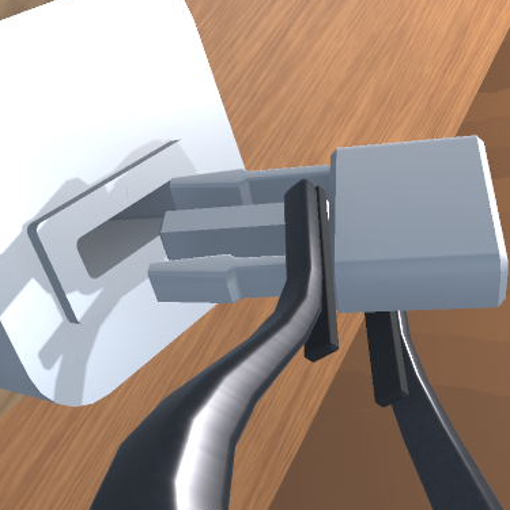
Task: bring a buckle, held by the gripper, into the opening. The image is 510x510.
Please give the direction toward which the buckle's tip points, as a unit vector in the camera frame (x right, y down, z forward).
[-0.97, 0.05, 0.26]

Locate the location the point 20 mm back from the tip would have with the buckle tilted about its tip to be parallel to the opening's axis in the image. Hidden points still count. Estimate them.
[262, 235]

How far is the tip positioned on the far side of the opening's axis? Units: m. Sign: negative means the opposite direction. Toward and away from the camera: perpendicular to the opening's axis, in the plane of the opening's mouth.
-0.0045

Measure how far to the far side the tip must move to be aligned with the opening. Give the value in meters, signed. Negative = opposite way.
0.0045

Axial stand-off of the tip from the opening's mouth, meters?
0.0125 m

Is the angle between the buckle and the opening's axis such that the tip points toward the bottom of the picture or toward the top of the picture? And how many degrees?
2 degrees down

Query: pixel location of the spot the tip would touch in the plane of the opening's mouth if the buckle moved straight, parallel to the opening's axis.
[115, 237]

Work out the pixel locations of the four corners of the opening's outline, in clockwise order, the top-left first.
[73, 241], [176, 176], [190, 213], [91, 282]

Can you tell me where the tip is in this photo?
[165, 237]

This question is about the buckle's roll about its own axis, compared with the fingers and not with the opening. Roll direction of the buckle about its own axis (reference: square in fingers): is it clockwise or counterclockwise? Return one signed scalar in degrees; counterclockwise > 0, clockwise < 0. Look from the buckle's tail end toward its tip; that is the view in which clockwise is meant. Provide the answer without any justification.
-5

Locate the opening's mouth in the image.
[136, 226]

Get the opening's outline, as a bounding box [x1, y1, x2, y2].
[73, 176, 190, 282]

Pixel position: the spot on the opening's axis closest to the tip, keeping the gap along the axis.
[185, 224]

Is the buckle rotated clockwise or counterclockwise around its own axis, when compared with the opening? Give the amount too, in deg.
17 degrees counterclockwise

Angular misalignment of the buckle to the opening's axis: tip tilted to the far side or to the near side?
Near side
